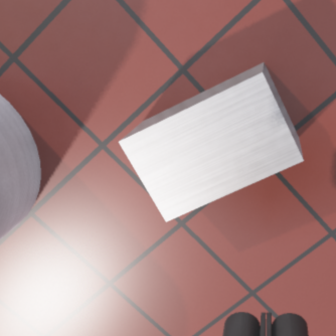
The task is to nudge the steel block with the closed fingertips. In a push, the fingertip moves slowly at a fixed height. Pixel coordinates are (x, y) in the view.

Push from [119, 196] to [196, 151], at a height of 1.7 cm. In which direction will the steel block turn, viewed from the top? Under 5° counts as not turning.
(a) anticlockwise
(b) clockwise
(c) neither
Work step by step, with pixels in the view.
In the view, it goes mostly right.
The center of mass is at [216, 139].
The push's line passes through the center of mass.
Pushing right, through the center of mass, slides it with almost no turn.
Answer: c
